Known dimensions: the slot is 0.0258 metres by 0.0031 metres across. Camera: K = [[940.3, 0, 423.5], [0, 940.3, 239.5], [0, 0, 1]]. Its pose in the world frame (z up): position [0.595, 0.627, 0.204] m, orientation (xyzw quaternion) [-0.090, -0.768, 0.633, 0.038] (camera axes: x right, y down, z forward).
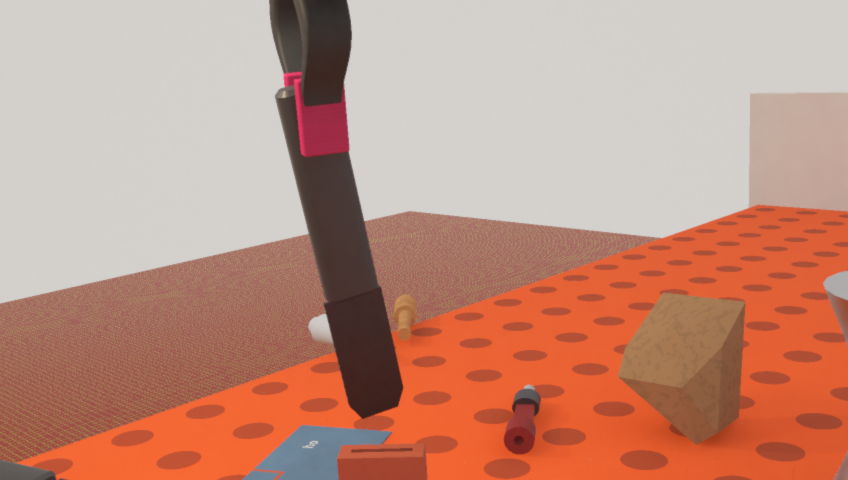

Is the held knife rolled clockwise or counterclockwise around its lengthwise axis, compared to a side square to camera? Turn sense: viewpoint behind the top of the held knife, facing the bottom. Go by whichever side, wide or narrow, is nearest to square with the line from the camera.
Counterclockwise

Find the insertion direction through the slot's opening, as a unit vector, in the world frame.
[0.00, 0.00, -1.00]

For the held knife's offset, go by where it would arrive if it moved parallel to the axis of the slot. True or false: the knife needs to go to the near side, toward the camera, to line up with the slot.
True

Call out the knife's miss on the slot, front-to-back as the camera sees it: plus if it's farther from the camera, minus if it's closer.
+12.1 mm

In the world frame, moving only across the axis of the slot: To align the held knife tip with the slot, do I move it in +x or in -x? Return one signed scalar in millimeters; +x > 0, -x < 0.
1.8

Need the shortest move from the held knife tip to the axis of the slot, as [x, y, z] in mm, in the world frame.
[1.8, 12.0, 0.0]

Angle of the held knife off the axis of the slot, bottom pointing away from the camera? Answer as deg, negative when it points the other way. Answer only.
8

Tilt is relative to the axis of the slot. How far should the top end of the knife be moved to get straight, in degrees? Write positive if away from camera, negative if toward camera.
+8°

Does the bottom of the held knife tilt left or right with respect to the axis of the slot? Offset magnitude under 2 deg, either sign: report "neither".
Right

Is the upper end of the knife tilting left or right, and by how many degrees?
Left, 8 degrees

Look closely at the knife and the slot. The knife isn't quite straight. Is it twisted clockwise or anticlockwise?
anticlockwise

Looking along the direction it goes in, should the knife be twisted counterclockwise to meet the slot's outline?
No.

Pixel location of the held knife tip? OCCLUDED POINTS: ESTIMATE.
(380, 412)

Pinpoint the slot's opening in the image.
(381, 450)

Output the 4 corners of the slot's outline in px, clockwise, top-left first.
(351, 449), (412, 447), (412, 451), (350, 452)

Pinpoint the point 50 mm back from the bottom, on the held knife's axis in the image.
(355, 307)

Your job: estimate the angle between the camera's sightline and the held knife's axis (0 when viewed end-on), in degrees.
60 deg

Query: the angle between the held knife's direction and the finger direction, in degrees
8 deg

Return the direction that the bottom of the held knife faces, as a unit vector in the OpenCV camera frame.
[0.19, 0.92, 0.34]

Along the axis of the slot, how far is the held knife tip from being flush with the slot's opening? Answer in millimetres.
11.9 mm

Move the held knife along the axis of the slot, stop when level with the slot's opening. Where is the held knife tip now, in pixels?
(381, 438)

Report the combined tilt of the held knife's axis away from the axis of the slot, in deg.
12 deg
